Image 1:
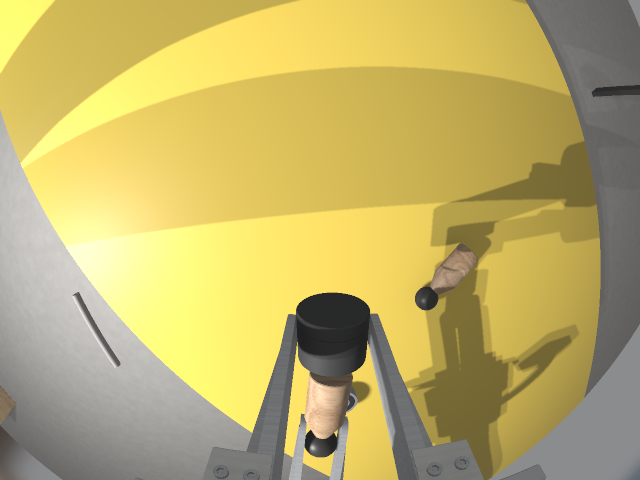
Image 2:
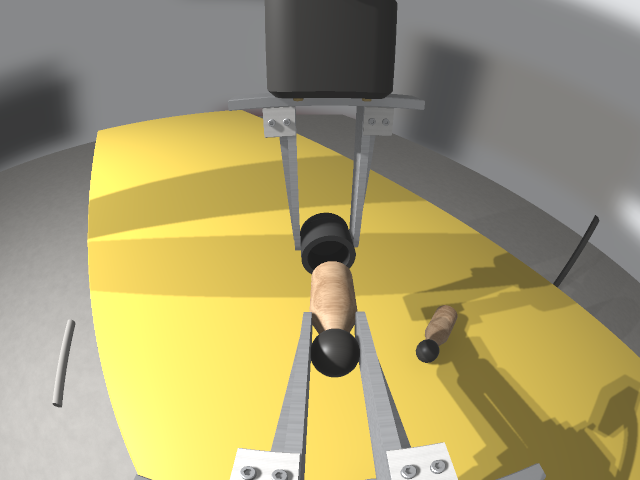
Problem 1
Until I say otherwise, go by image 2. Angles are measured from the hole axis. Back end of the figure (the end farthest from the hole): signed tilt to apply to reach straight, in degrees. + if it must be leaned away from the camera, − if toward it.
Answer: 9.9°
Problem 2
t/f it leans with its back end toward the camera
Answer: true
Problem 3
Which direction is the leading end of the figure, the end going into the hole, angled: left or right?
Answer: right
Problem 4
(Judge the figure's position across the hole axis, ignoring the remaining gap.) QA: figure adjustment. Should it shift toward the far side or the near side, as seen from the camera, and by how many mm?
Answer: Near side, 2.2 mm
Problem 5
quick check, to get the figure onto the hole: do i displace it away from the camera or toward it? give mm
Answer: toward the camera, 2.2 mm
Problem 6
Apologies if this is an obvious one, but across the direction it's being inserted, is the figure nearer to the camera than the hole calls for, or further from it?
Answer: further
